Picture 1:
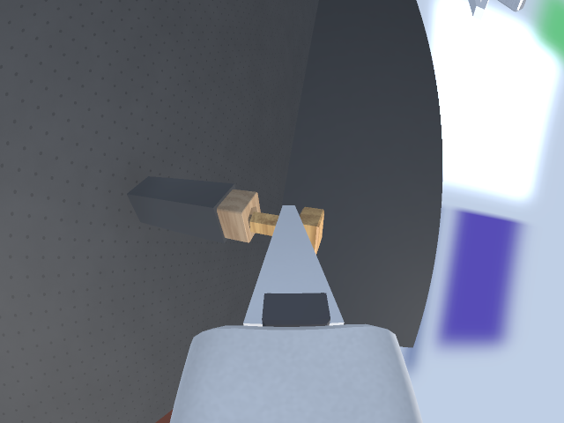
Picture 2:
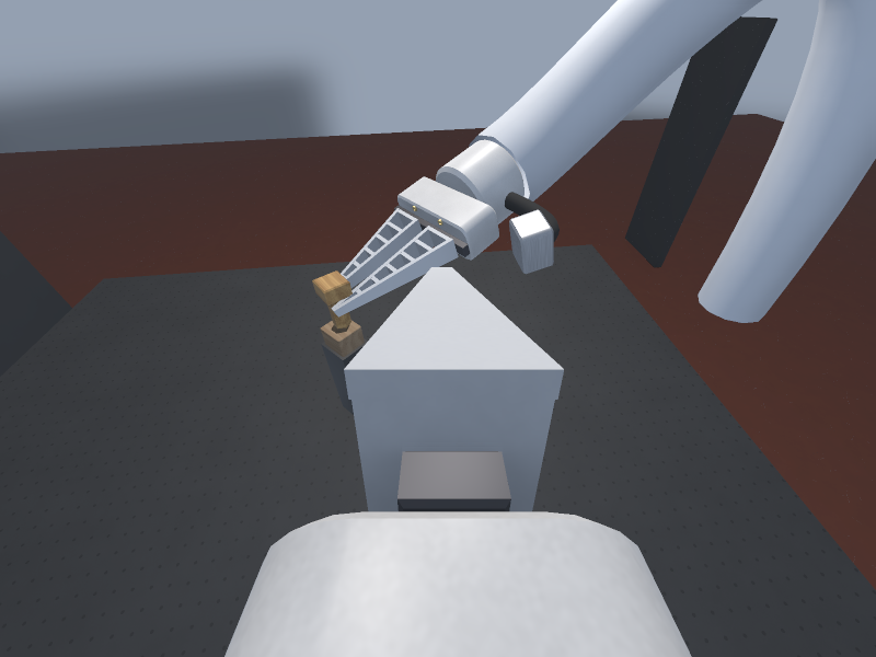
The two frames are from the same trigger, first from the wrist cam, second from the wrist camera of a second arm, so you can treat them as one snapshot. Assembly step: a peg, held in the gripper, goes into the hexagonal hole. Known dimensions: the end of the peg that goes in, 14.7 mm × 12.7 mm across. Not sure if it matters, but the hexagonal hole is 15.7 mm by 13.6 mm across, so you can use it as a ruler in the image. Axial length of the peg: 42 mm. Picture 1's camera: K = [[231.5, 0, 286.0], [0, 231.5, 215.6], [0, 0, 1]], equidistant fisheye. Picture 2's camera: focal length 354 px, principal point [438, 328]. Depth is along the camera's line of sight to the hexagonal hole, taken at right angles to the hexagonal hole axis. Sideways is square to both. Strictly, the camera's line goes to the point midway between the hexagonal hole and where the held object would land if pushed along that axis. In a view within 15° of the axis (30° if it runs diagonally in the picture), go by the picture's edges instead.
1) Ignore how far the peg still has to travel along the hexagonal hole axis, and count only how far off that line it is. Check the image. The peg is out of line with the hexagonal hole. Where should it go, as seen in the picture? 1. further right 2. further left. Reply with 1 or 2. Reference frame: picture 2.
2
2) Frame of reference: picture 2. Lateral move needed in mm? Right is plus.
-2.5 mm
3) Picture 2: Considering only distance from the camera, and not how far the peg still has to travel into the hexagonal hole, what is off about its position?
It is too far from the camera
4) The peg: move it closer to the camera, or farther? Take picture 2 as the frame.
Closer
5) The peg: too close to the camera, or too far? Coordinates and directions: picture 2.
Too far
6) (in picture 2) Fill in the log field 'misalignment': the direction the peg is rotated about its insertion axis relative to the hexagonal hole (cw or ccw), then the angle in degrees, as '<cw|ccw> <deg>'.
cw 11
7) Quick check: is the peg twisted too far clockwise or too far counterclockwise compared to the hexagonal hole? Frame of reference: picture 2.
clockwise
